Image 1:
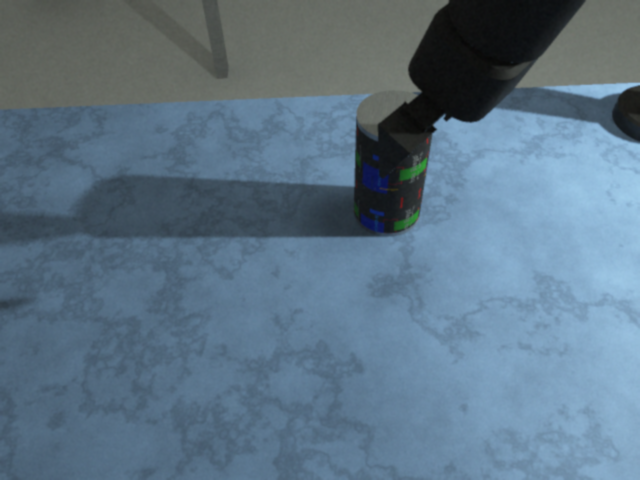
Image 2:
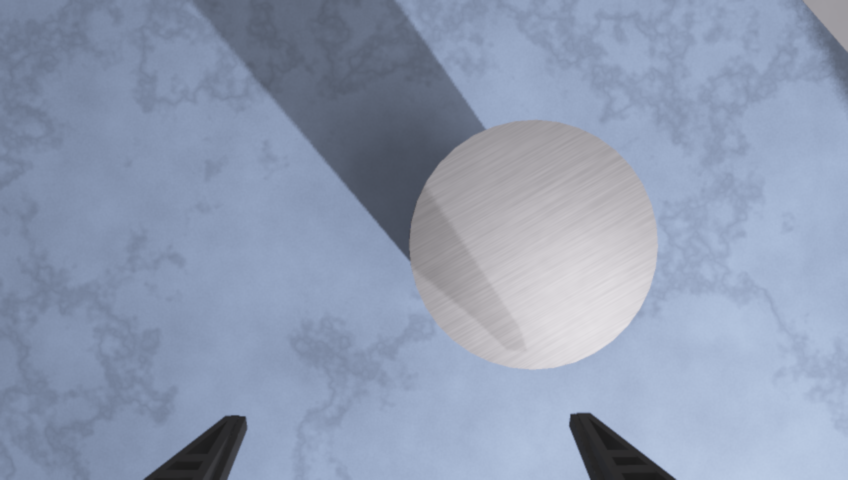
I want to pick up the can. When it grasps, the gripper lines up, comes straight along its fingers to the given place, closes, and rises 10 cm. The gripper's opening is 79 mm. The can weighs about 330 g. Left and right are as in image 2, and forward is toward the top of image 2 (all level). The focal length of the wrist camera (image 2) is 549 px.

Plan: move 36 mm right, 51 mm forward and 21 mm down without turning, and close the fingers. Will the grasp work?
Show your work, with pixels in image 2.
Open fingertips: (395, 214) and (673, 214)
Their height above the table: 111 mm
Way in: clear.
The fingers overlap it by 12 mm from their tips.
Width at the pads: 65 mm
Once gripped, the pads press on it about 5° from head-on.
Weight: about 330 g
Center of mass: (497, 239)
The pads can hold that.
Answer: Yes.

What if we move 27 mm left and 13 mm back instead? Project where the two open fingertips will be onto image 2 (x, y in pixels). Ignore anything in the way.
(136, 473) and (461, 470)

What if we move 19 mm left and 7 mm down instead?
(182, 412) and (490, 410)

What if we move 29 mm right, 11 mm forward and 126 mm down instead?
(387, 304) and (553, 303)
